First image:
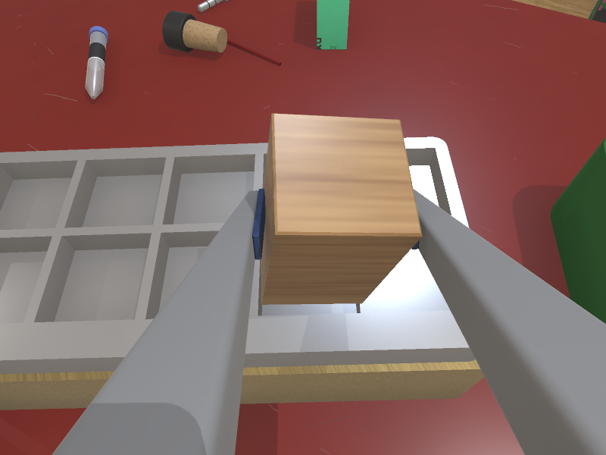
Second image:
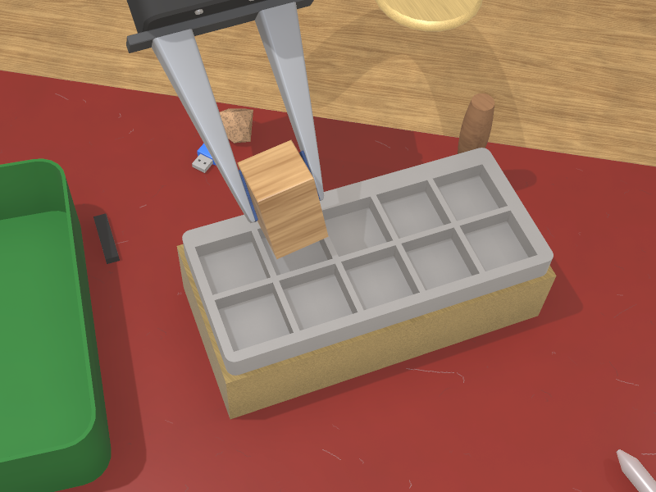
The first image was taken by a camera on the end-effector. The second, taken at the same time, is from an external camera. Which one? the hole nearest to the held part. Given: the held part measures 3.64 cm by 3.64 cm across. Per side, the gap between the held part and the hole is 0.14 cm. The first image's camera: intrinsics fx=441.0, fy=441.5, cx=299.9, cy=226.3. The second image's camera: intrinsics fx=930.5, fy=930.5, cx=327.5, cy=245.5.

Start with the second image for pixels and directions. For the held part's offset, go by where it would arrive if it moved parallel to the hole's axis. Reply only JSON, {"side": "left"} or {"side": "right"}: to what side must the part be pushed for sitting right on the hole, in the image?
{"side": "right"}
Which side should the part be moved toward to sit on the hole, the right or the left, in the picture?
right
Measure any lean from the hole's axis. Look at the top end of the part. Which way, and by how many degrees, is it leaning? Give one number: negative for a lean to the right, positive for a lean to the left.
+11°
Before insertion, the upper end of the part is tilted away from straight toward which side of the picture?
Left
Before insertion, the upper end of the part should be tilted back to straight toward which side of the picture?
Right
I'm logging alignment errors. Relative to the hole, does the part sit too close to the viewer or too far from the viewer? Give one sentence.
It sits too far from the viewer.
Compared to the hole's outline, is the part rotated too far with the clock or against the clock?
against
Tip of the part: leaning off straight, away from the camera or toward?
Toward
